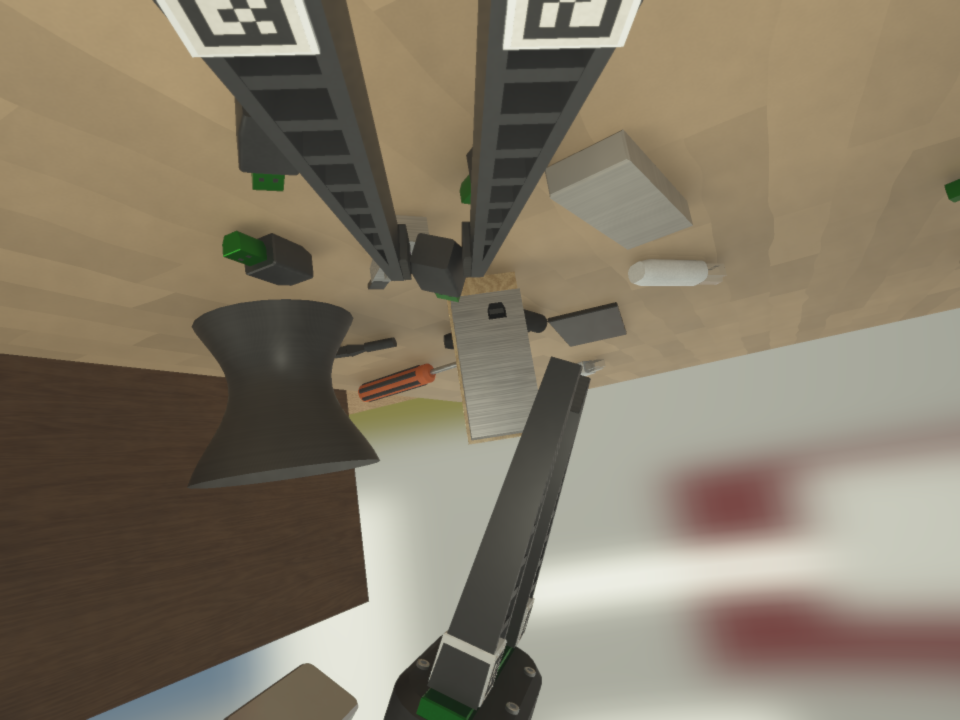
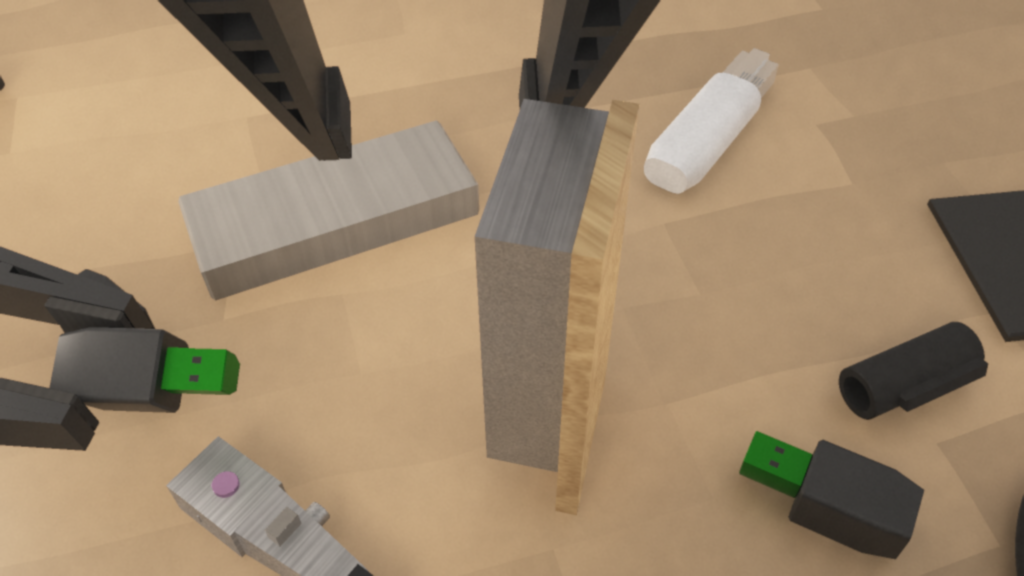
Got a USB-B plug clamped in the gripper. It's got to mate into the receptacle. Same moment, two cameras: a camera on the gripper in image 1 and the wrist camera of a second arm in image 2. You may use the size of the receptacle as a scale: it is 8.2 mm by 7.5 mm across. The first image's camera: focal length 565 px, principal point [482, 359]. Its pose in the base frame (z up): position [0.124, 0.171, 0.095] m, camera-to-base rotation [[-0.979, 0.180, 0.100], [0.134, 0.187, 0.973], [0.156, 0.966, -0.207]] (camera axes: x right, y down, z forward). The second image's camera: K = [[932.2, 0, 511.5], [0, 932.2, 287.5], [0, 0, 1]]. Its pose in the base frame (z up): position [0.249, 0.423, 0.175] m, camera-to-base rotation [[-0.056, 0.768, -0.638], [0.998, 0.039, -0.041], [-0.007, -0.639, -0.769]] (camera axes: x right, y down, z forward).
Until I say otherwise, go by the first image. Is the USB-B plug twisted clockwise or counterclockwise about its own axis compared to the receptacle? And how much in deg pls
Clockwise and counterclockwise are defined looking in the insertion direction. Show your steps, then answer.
Across its tip, its midline runs from [440, 288] to [461, 293]
Matched to the receptacle, that would run from [439, 293] to [461, 288]
So it's rolled about 24° clockwise
Answer: Clockwise, 24°

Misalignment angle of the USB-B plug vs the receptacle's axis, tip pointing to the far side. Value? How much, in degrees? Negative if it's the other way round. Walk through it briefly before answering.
Tip at [450, 291]
30 mm back along its center line: [434, 255]
If it were straight, that would be at [449, 258]
The difference has a component of 2.1 px to the far side
At about 3.05 px/mm, that's 2.1 / 3.05 = 0.7 mm
Its back end leans asin(0.7 / 30) = 1° that way, so its tip points to the near side
Answer: -1

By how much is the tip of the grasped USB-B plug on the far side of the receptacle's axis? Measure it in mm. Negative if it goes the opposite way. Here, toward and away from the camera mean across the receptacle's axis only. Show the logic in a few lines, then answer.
The first image: tip at [450, 291], receptacle at [496, 310]
The second image: tip at [231, 373], receptacle at [509, 351]
Let g be the gap along the axis, d the offset away from the first image's camera, and s the offset to the right in the first image
s ≈ -18.9 mm
In the first image it looks 3.3 mm out along the axis: 0.31 g + 0.94 d + 0.12 s = 3.3
In the second image it looks 51.4 mm out along the axis: 0.99 g - 0.13 d - 0.05 s = 51.4
Solving: g = 49.6 mm, d = -10.4 mm
Answer: -10.4

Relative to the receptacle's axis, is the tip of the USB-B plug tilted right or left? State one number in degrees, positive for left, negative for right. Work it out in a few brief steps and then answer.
Tip at [450, 291]
30 mm back along its center line: [434, 255]
If it were straight, that would be at [449, 258]
The difference has a component of 15.5 px left
At about 3.26 px/mm, that's 15.5 / 3.26 = 4.8 mm
Its back end leans asin(4.8 / 30) = 9° that way, so its tip points right
Answer: -9
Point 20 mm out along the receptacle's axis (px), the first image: [499, 296]
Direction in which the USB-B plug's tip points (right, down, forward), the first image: [0.12, 0.25, 0.96]
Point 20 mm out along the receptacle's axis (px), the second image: [414, 333]
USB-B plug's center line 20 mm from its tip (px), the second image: [132, 370]
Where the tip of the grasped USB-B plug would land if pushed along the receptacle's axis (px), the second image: [482, 424]
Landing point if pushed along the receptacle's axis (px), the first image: [452, 328]
